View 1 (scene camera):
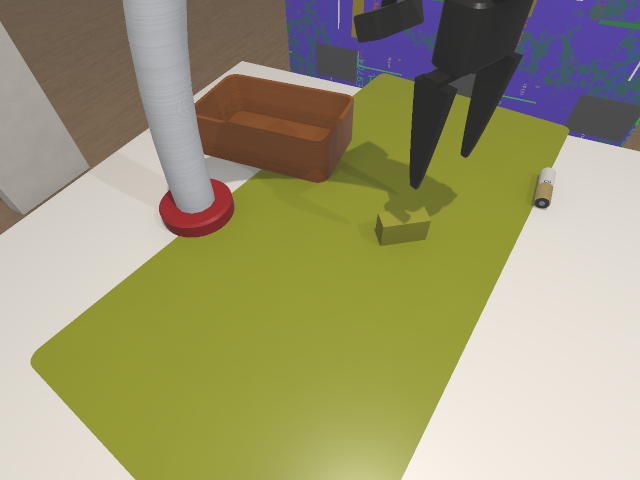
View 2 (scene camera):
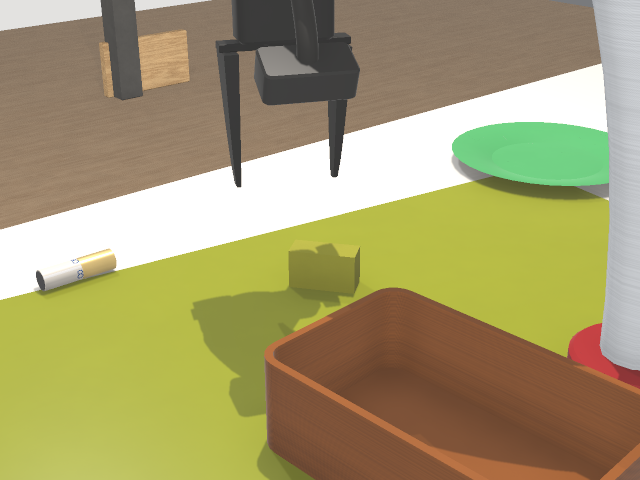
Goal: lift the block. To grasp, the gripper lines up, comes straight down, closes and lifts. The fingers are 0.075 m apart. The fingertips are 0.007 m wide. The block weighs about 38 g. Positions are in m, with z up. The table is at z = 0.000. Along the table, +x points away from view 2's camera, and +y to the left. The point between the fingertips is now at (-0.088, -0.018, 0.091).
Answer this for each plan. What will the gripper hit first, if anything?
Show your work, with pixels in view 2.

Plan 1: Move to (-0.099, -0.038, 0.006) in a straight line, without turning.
Path of the gripper's tip: (286, 181) to (312, 281)
Height above the table: 0.091 m to 0.006 m
After 0.061 m, a finger hits the block at (348, 245).
Answer: The block
